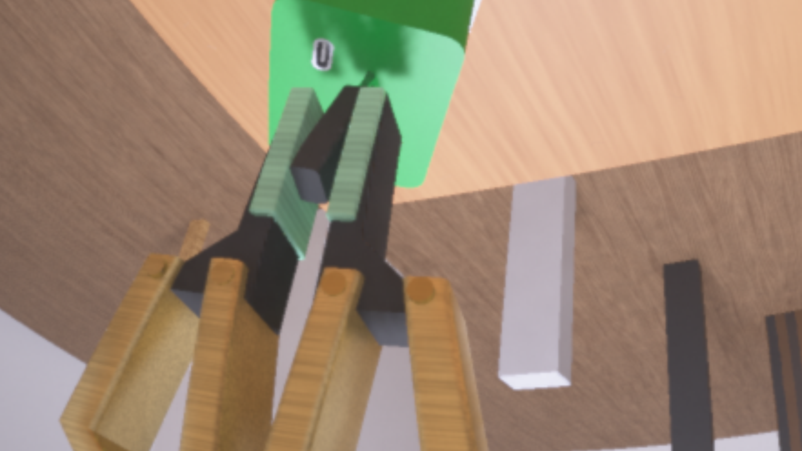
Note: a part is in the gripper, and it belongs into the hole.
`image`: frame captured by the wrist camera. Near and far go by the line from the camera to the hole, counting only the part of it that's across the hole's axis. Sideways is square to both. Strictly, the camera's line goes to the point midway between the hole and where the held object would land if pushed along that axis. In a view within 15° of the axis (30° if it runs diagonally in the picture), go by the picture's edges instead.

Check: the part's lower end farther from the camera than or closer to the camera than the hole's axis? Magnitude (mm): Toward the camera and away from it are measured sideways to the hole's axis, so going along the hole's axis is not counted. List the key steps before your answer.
Leading end at (374, 85), hole at (322, 54)
Gap along the axis ≈ 1.0 mm
Pushed straight in, it lands at (375, 82)
Its miss has a component of 8.9 px farther from the camera
Scale that way ≈ 2.87 px/mm
Offset = 8.9 / 2.87 = 3.1 mm
Answer: 3.1 mm farther
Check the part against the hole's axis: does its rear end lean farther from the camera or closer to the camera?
Closer
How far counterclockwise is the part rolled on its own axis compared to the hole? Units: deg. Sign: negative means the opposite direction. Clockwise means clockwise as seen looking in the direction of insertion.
21
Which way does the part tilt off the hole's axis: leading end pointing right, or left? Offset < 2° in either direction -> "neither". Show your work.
Leading end at (374, 85)
30 mm back along its center line: (316, 172)
If it were straight, that would be at (345, 194)
The difference has a component of 34.3 px left
At about 4.92 px/mm, that's 34.3 / 4.92 = 7.0 mm
Its rear end leans asin(7.0 / 30) = 13° that way, so its leading end points right
Answer: Right
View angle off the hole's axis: 49°
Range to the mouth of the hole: 16.6 cm
